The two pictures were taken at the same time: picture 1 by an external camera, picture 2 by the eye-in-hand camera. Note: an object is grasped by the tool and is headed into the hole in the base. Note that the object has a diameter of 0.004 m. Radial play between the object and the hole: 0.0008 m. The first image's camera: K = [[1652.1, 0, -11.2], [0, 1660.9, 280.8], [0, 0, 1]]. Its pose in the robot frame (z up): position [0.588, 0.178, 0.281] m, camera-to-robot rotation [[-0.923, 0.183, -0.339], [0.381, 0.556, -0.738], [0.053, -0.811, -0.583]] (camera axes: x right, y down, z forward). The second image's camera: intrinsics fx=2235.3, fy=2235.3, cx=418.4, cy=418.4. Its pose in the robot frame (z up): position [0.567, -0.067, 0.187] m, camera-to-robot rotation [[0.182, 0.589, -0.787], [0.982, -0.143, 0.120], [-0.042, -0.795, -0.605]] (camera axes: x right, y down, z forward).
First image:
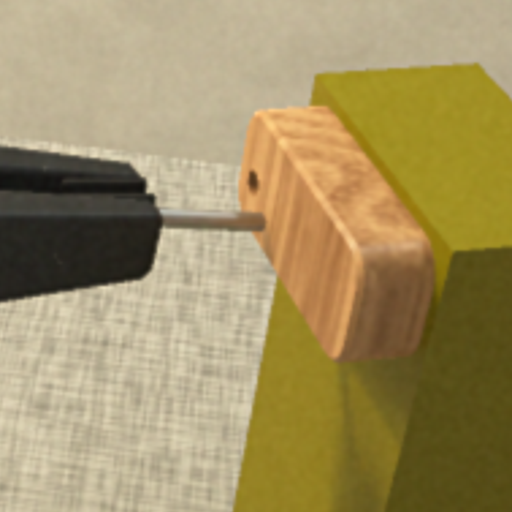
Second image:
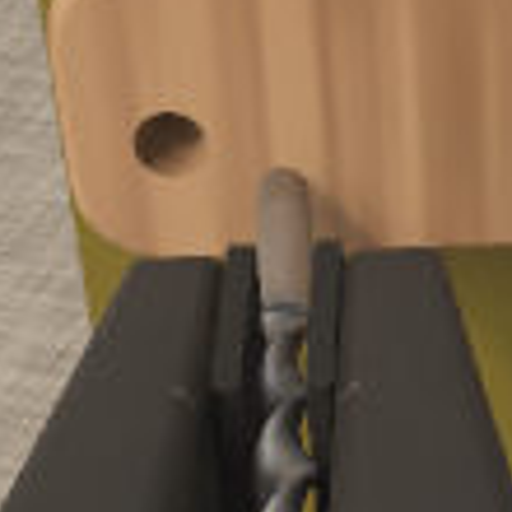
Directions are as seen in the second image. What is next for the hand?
Tilt the object's back end 11° away from the camera, pivoting on its leading end. Move the object 8.7 mm left and 2.5 mm toward the camera. Then guide it straight in.
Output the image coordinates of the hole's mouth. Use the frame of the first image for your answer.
(253, 183)
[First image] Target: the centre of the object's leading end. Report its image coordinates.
(262, 222)
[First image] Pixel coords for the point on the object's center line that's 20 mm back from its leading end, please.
(173, 218)
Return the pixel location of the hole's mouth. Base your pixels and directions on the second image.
(170, 144)
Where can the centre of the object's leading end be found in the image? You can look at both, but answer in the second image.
(283, 190)
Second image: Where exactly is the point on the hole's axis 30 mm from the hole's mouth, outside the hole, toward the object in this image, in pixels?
(134, 382)
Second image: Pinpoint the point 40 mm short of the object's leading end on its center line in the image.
(286, 433)
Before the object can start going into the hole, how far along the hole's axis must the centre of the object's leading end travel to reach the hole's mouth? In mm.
0.4 mm
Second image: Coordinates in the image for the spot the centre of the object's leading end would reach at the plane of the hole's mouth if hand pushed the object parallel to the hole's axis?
(283, 187)
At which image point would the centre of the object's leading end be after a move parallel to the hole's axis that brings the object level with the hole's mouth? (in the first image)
(264, 222)
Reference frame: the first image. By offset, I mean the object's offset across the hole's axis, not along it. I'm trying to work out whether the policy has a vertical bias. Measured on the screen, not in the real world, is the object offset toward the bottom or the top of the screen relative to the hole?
Bottom
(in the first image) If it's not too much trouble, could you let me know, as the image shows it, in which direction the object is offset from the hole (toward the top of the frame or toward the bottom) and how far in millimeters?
Toward the bottom of the frame, 8.0 mm
